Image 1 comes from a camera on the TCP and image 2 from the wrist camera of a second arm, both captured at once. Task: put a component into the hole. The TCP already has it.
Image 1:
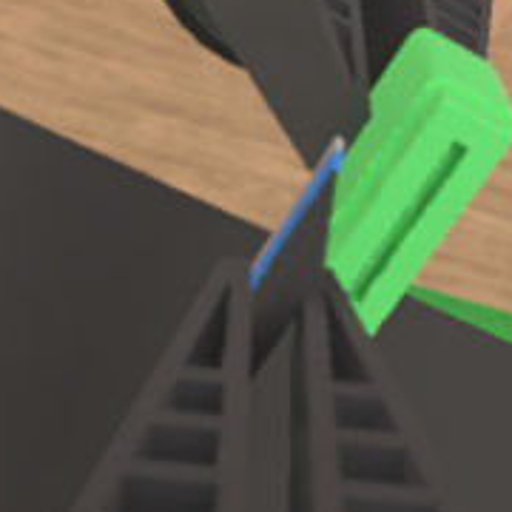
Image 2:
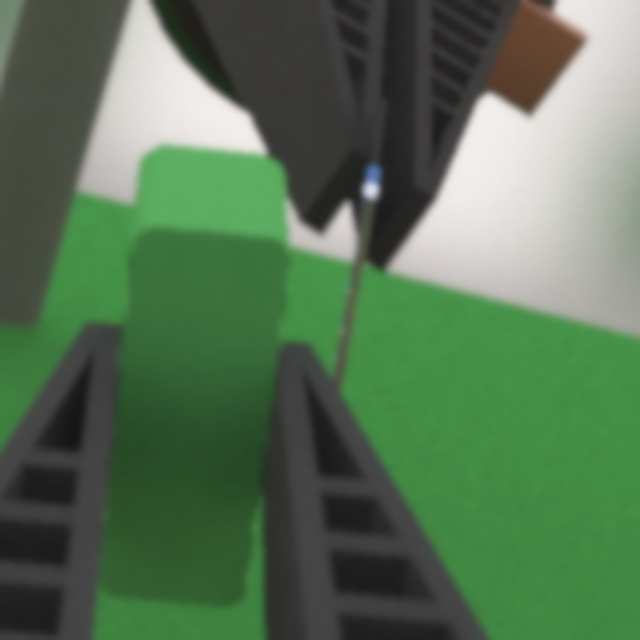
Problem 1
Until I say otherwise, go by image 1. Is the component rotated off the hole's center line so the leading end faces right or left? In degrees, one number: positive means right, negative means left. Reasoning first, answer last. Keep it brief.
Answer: Leading end at (288, 217)
30 mm back along its center line: (265, 332)
If it were straight, that would be at (303, 339)
The difference has a component of 35.8 px left
At about 8.86 px/mm, that's 35.8 / 8.86 = 4.0 mm
Its rear end leans asin(4.0 / 30) = 8° that way, so its leading end points right
Answer: +8
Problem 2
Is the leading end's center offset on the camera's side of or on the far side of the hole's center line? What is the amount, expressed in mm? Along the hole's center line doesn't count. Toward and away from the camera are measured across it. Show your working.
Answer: Image 1: leading end at (288, 217), hole at (405, 225)
Image 2: leading end at (350, 307), hole at (193, 308)
Let g be the gap along the axis, d the offset away from image 1's camera, and s the offset to the right in image 1
s ≈ -15.2 mm
In image 1 it looks -4.7 mm out along the axis: 0.47 g + 0.88 d + 0.06 s = -4.7
In image 2 it looks 0.4 mm out along the axis: 0.45 g - 0.6 d + 0.66 s = 0.4
Solving: g = 10.2 mm, d = -9.7 mm
Answer: 9.7 mm to the camera's side
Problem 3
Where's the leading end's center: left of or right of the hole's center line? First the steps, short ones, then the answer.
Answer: Leading end at (288, 217), hole at (405, 225)
Gap along the axis ≈ 10.1 mm
Pushed straight in, it lands at (284, 183)
Its miss has a component of 111.2 px left
Scale that way ≈ 7.34 px/mm
Offset = 111.2 / 7.34 = 15.1 mm
Answer: left
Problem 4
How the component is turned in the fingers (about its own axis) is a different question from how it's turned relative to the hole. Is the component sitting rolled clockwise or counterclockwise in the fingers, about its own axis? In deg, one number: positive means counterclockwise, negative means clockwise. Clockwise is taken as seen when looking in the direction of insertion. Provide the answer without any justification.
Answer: -24
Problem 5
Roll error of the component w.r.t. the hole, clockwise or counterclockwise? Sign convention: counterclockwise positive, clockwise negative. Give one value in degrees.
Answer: +2
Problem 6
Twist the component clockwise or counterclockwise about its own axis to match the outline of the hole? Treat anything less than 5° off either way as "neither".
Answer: neither
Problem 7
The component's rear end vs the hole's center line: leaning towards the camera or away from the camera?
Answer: towards
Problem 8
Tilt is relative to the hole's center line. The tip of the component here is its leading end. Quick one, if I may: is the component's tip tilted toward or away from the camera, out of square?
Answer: Away
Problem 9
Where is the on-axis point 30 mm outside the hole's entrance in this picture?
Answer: (436, 339)
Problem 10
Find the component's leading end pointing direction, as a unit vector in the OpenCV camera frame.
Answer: [0.13, -0.35, 0.93]
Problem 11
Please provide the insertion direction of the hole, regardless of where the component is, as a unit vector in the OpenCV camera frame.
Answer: [-0.01, -0.37, 0.93]
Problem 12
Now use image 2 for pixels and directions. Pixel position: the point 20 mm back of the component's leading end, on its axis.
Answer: (360, 243)
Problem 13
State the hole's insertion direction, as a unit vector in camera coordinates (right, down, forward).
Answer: [-0.02, 0.36, -0.93]
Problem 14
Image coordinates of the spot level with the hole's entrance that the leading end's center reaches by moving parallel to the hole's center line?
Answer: (357, 351)
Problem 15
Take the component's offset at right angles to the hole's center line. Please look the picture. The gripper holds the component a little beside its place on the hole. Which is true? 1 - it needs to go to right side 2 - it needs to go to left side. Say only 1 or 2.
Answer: 2
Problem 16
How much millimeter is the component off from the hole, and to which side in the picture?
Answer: 16.9 mm to the right
